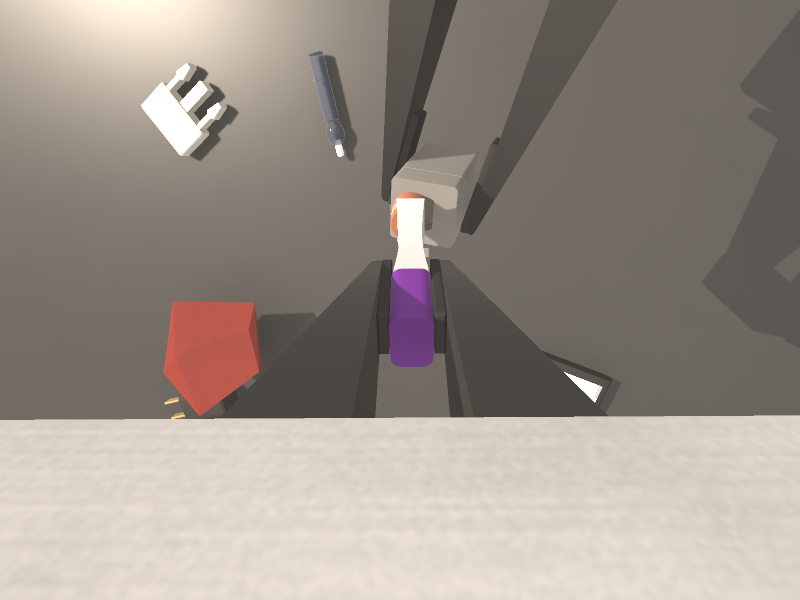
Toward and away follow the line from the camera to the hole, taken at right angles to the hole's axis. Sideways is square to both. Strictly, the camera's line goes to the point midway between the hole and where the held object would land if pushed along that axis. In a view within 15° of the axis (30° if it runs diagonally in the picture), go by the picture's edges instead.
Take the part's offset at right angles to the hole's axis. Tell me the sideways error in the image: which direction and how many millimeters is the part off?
Left, 3.8 mm
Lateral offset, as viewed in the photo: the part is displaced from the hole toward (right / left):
Left
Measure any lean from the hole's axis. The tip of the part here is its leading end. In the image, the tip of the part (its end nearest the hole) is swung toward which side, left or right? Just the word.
left
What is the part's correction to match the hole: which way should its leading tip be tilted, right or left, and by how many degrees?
Right, 15.9 degrees
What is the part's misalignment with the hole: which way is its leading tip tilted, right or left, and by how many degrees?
Left, 15.9 degrees
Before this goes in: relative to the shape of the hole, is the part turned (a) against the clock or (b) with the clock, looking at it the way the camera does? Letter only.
a
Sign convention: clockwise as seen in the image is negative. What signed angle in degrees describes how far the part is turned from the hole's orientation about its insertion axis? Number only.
3.4
